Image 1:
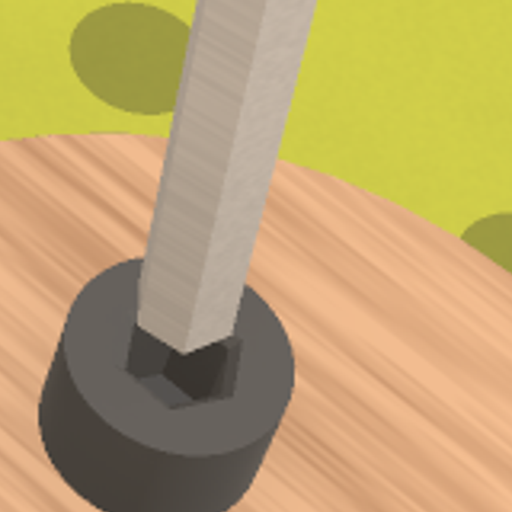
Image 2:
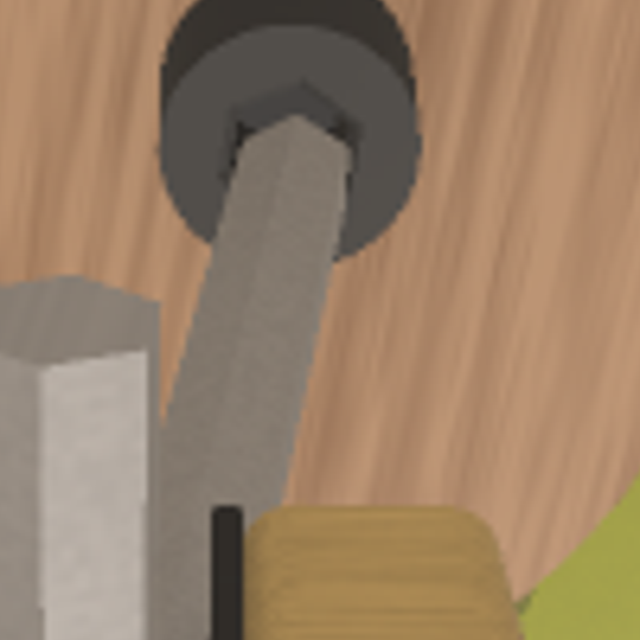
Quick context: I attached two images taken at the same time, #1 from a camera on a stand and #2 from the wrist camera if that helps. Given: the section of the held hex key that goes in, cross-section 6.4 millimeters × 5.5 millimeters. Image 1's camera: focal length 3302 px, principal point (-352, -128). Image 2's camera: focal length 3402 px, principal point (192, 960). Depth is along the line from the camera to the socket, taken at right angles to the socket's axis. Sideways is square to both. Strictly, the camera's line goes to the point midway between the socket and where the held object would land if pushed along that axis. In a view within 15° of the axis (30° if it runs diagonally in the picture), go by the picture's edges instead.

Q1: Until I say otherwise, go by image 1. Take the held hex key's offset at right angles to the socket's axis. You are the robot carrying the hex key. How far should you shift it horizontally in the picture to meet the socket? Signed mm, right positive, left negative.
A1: +0.7 mm

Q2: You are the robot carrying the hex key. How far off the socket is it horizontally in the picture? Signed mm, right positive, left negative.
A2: -0.7 mm

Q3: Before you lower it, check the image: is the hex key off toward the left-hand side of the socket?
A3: Yes

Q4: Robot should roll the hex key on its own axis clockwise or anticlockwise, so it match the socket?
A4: clockwise

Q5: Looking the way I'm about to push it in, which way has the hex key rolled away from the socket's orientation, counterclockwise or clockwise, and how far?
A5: Counterclockwise, 8°.

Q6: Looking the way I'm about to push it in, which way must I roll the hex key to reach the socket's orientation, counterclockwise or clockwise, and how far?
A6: Clockwise, 8°.

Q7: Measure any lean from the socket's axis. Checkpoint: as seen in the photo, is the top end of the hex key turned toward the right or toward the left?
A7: left

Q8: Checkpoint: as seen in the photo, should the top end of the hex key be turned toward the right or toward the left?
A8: right

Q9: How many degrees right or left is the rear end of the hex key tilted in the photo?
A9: 4° left.

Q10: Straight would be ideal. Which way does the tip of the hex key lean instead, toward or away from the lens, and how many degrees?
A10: Away from the lens, 6°
